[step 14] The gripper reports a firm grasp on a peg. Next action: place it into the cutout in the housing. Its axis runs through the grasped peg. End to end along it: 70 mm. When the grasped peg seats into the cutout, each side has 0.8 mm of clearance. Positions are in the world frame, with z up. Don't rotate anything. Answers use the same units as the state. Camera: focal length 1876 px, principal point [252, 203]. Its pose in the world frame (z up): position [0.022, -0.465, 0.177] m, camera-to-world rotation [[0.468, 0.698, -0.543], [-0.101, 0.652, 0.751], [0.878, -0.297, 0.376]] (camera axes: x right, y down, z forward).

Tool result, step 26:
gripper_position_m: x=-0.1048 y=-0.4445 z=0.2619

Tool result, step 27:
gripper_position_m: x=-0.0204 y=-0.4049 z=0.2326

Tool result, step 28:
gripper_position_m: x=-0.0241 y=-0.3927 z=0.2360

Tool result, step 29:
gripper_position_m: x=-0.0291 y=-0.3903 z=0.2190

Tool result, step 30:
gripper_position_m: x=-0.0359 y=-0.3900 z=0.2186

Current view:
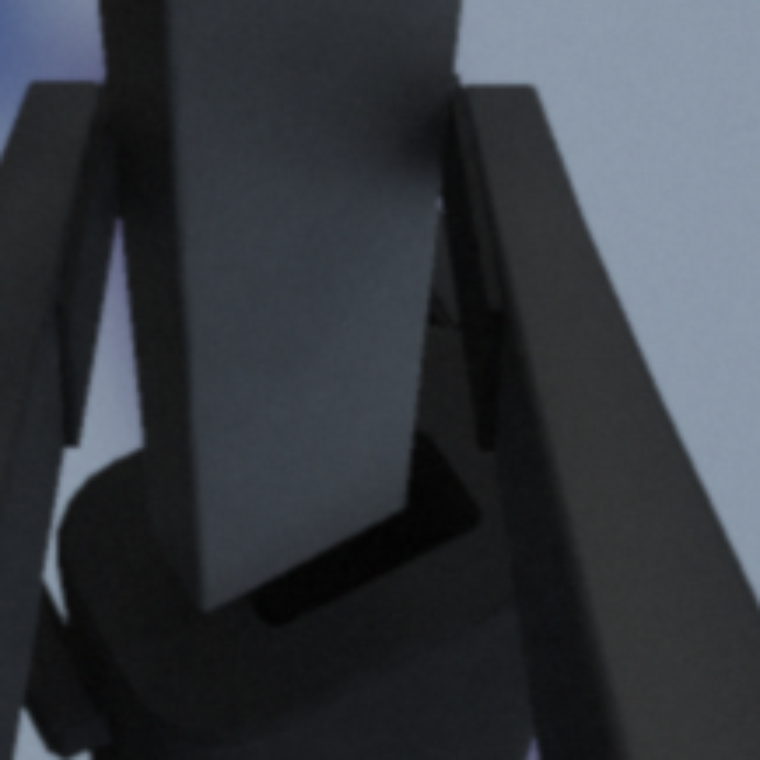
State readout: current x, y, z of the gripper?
x=-0.0359 y=-0.3900 z=0.2186

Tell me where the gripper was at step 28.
x=-0.0241 y=-0.3927 z=0.2360
